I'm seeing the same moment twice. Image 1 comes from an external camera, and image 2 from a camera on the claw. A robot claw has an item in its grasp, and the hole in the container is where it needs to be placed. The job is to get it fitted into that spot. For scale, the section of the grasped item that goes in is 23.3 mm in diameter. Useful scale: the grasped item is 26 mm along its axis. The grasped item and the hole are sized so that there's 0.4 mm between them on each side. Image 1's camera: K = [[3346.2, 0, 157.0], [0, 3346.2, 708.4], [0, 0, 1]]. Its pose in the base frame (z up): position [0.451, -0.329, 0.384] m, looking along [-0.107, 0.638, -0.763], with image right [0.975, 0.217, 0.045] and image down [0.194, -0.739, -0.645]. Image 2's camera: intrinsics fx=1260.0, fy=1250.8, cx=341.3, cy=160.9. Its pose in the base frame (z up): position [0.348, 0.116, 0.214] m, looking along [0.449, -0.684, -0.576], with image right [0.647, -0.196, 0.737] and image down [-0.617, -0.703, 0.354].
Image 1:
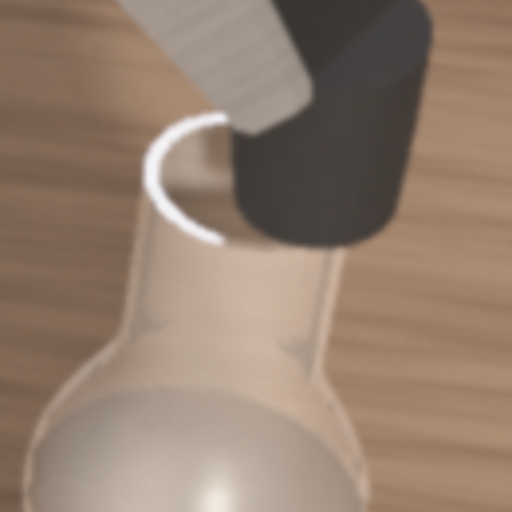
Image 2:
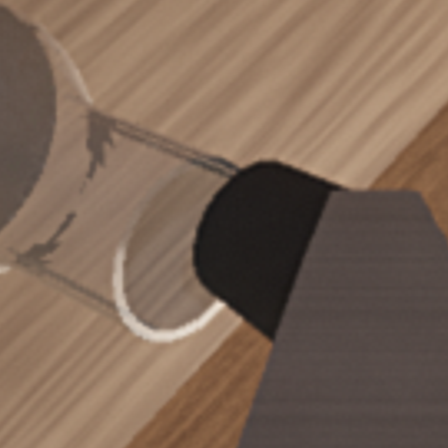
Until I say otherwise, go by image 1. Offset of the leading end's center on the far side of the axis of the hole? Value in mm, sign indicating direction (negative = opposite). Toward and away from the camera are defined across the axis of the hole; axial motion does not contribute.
-3.4

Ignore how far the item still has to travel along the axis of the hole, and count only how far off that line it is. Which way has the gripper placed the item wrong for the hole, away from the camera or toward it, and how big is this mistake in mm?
Toward the camera, 3.4 mm.

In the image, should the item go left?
Yes
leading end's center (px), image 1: [316, 193]
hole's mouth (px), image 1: [250, 180]
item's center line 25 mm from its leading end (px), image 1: [329, 35]
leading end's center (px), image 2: [248, 228]
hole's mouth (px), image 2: [189, 249]
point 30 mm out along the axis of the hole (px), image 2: [359, 328]
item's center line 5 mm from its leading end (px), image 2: [273, 242]
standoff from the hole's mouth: 2.7 mm
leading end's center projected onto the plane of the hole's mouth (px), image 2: [234, 222]
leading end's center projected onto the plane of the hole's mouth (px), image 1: [312, 209]

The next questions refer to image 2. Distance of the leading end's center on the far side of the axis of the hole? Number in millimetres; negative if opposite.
6.7
